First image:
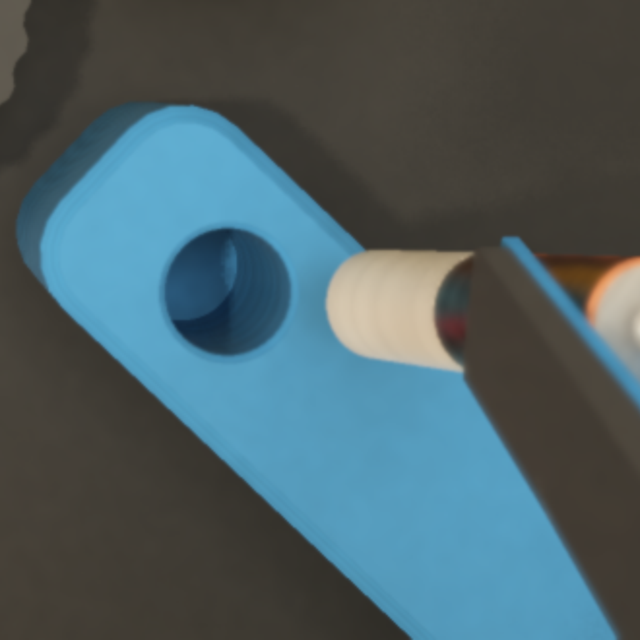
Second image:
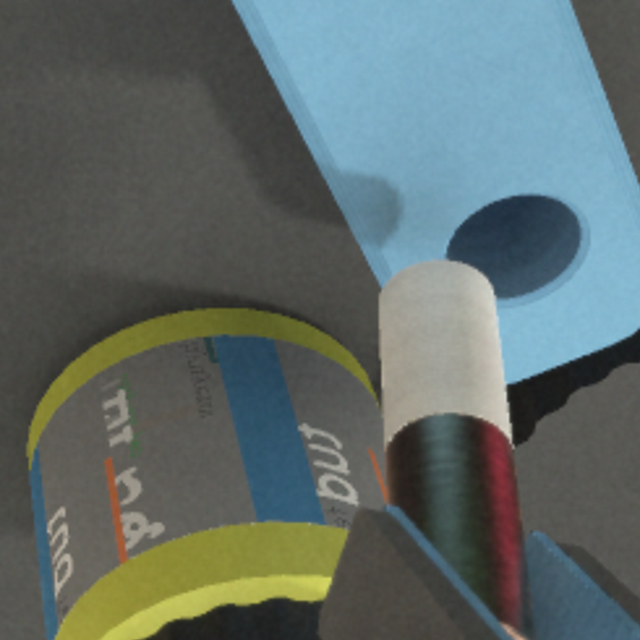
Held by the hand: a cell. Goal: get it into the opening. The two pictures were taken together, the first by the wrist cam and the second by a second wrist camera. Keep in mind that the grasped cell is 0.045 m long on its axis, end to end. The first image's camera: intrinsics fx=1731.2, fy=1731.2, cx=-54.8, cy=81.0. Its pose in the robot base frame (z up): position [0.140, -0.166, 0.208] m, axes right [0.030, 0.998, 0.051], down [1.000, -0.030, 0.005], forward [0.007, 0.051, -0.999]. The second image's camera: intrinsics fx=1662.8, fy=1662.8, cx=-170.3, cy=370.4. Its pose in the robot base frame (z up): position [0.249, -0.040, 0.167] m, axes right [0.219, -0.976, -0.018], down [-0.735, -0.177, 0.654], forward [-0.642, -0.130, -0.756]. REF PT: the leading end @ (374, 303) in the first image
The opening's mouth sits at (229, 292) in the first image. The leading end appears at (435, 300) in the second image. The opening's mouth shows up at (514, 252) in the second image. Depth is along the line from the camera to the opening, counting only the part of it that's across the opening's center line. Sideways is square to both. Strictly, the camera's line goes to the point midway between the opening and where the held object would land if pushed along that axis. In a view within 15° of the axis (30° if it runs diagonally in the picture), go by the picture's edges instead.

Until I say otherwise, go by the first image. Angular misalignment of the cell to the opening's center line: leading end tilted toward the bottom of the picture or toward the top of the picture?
down
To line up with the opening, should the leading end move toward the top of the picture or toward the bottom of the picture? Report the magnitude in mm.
down, 5.7 mm
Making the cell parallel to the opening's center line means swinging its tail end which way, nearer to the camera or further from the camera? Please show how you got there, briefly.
Leading end at (374, 303)
30 mm back along its center line: (545, 319)
If it were straight, that would be at (485, 353)
The difference has a component of 41.3 px further from the camera
At about 12.13 px/mm, that's 41.3 / 12.13 = 3.4 mm
Its tail end leans asin(3.4 / 30) = 7° that way, so its leading end points nearer to the camera
=> nearer
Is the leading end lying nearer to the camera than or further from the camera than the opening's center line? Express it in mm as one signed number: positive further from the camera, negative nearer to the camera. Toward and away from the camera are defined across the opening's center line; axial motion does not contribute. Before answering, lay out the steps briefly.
The first image: leading end at (374, 303), opening at (229, 292)
The second image: leading end at (435, 300), opening at (514, 252)
Let g be the gap along the axis, d the offset away from the first image's camera, and s the offset downward in the first image
s ≈ -5.7 mm
In the first image it looks 12.6 mm out along the axis: 0.24 g + 0.97 d + 0.06 s = 12.6
In the second image it looks 1.1 mm out along the axis: 0.66 g - 0.72 d - 0.2 s = 1.1
Solving: g = 11.4 mm, d = 10.5 mm
=> 10.5
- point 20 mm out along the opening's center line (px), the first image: (275, 320)
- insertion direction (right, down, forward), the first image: [-0.05, -0.01, 1.00]
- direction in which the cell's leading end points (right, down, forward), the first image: [-0.22, 0.08, 0.97]
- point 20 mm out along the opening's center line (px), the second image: (577, 381)
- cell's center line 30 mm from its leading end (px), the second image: (454, 531)
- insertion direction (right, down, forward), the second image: [0.02, -0.65, 0.76]
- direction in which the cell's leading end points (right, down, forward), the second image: [0.21, -0.67, 0.71]
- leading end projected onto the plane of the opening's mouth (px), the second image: (406, 230)
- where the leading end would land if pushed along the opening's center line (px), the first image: (342, 289)
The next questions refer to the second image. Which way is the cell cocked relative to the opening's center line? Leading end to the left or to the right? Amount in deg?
right, 11°
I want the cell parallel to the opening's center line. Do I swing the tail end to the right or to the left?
right
